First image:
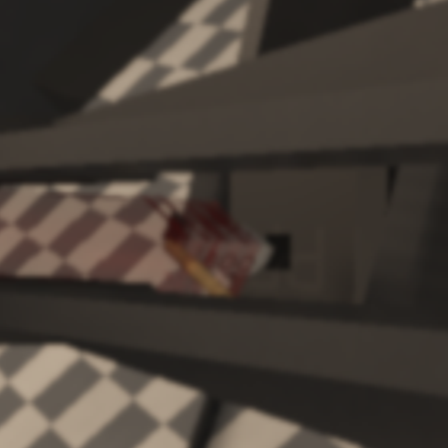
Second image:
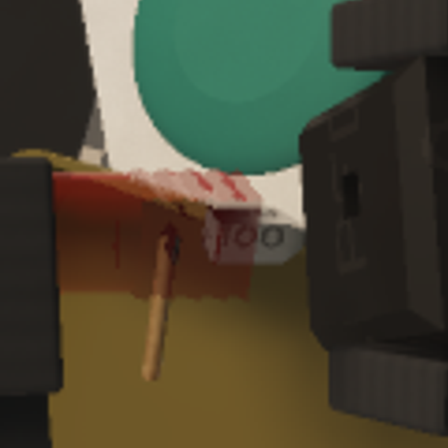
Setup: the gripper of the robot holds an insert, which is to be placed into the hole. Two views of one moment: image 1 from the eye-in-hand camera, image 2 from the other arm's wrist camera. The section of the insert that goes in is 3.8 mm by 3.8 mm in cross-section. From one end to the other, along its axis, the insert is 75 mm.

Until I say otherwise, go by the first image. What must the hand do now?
Roll the insert 31 degrees anticlockwise, as seen from its back end. Shift the insert 4 mm further from the camera. Then guide it straight in.
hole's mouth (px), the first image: (277, 252)
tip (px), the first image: (264, 251)
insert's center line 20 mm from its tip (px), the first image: (103, 239)
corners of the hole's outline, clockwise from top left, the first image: (264, 233), (291, 234), (290, 270), (264, 269)
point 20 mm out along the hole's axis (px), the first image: (123, 246)
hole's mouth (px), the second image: (350, 195)
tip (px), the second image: (300, 235)
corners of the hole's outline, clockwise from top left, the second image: (341, 176), (357, 168), (360, 214), (343, 220)
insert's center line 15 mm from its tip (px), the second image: (134, 233)
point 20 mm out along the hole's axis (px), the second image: (129, 197)
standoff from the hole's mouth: 5 mm
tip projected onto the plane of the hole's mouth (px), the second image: (353, 234)
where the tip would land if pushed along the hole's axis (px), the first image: (301, 252)
